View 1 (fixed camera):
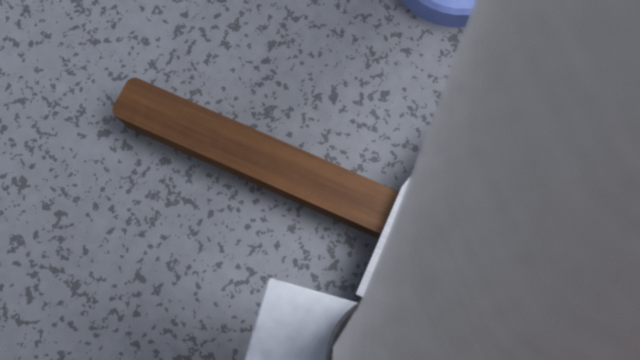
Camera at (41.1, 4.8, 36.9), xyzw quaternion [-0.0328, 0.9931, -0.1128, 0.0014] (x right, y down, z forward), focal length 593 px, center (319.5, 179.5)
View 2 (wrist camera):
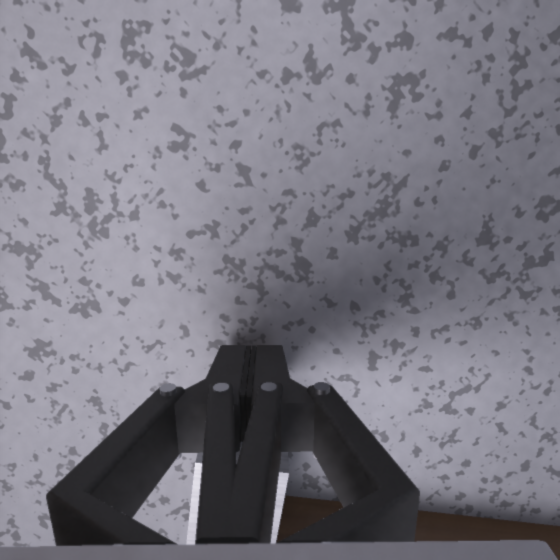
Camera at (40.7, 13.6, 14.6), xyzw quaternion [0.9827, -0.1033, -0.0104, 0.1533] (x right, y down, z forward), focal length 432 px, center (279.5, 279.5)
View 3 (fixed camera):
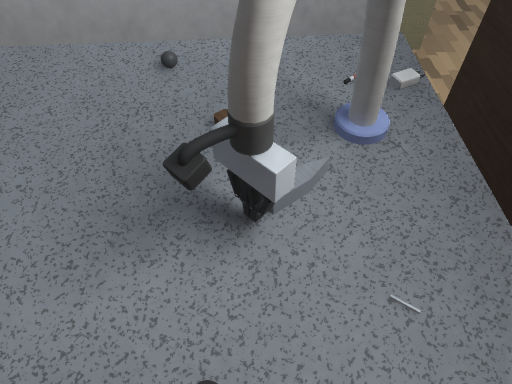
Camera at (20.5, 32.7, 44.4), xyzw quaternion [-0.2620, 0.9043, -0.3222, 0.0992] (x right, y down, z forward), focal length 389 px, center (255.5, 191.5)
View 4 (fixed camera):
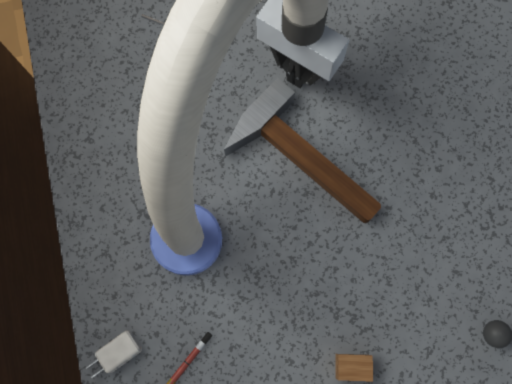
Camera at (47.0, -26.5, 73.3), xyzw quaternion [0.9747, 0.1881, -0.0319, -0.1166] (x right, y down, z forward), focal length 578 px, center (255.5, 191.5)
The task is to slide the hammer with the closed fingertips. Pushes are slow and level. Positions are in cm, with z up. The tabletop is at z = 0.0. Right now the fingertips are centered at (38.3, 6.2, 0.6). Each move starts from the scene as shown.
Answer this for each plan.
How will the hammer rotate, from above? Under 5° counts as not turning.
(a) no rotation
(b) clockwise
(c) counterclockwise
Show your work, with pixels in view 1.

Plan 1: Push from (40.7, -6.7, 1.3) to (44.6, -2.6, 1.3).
Center of mass: (394, 224)
Path: (334, 130) to (268, 190)
Looking along the push, its line passes 6.8 cm right of the center of mass.
Pushing on the right turns it counterclockwise.
Answer: c

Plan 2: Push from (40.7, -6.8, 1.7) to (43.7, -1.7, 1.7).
Center of mass: (394, 224)
Path: (336, 126) to (281, 203)
Looking along the push, its line passes 6.3 cm right of the center of mass.
Pushing on the right turns it counterclockwise.
Answer: c

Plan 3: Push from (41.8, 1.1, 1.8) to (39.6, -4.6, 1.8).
Center of mass: (394, 224)
Path: (310, 252) to (351, 160)
Looking along the push, its line passes 4.0 cm left of the center of mass.
Pushing on the left turns it clockwise.
Answer: b
